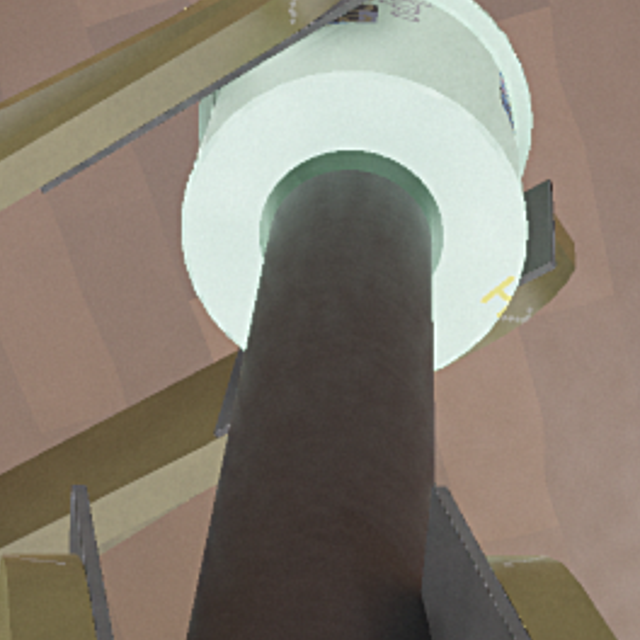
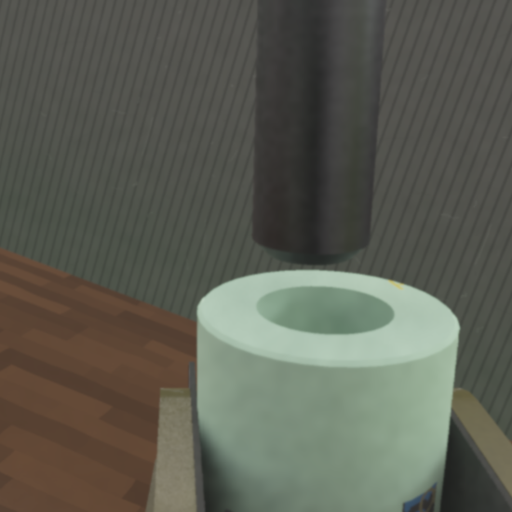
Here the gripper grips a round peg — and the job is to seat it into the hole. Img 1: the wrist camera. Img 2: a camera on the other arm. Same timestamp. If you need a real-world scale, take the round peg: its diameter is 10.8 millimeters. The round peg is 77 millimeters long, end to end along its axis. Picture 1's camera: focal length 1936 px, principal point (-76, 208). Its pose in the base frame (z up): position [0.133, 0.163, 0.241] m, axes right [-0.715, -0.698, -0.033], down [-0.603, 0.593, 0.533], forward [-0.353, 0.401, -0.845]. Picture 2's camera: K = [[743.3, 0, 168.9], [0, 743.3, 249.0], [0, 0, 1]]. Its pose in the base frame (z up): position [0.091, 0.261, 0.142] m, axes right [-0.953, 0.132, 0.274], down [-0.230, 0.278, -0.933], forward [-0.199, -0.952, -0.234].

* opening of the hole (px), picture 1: (350, 235)
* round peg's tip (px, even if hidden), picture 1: (349, 238)
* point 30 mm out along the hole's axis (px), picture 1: (331, 421)
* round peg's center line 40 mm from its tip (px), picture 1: (322, 524)
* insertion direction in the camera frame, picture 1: [0.24, -0.34, 0.91]
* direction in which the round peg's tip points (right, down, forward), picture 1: [0.23, -0.34, 0.91]
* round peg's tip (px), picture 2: (309, 252)
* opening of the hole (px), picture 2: (324, 308)
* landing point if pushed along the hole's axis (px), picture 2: (307, 304)
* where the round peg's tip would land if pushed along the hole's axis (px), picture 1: (352, 212)
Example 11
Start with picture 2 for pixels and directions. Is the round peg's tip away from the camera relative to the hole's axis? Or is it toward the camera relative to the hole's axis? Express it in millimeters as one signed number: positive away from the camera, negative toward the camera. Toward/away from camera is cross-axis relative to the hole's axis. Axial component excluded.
1
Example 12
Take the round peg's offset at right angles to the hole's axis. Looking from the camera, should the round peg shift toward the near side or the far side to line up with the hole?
Near side
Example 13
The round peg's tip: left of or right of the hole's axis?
left
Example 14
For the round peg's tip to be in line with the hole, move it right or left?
right
